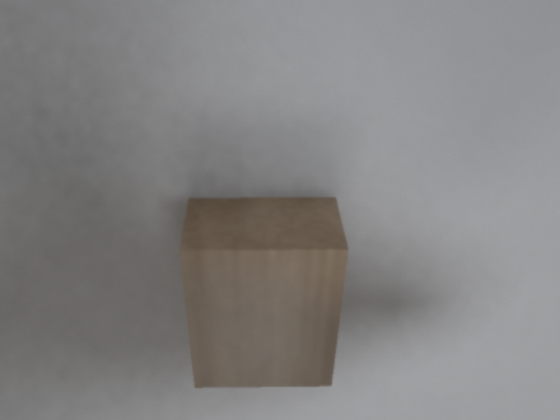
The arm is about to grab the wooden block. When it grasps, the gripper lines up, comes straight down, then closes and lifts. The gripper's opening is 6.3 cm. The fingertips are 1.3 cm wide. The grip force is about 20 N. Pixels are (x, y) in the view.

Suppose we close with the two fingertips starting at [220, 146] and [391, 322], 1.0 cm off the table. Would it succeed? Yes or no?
No
